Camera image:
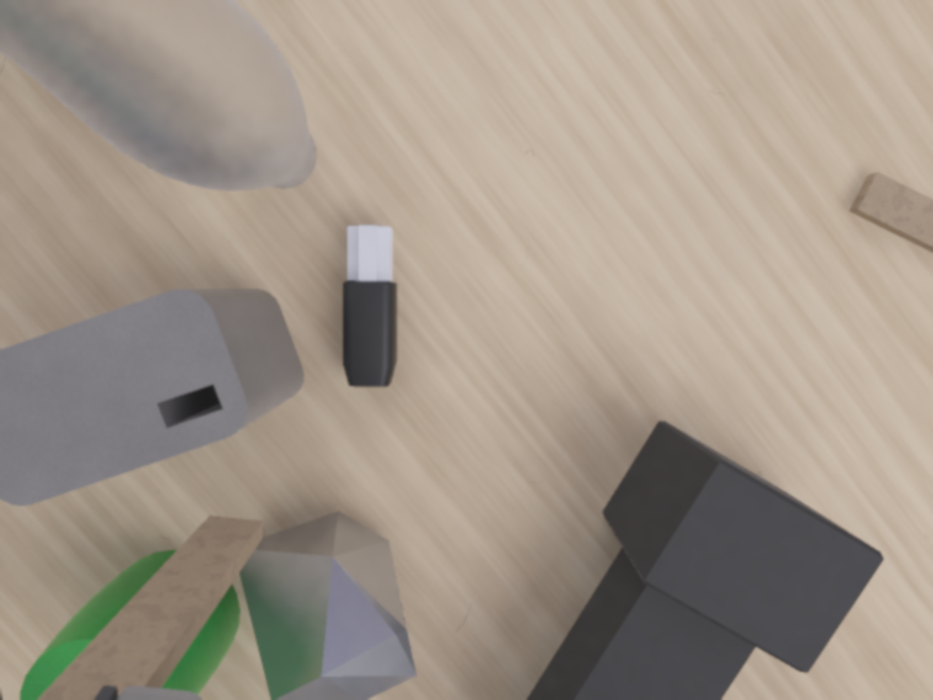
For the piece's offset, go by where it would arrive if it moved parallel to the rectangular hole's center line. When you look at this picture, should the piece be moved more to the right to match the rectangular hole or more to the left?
left

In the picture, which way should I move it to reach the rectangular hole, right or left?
left

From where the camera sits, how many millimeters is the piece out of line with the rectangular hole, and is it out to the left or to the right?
9.7 mm, to the right

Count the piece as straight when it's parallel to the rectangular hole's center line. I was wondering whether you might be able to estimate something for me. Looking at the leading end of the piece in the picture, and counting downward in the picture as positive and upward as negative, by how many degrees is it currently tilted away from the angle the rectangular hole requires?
-3°

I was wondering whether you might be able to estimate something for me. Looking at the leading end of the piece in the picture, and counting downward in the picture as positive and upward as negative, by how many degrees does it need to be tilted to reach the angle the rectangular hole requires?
+3°

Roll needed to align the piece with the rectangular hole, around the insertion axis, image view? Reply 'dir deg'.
ccw 25

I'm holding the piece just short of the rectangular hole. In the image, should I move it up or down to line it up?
up
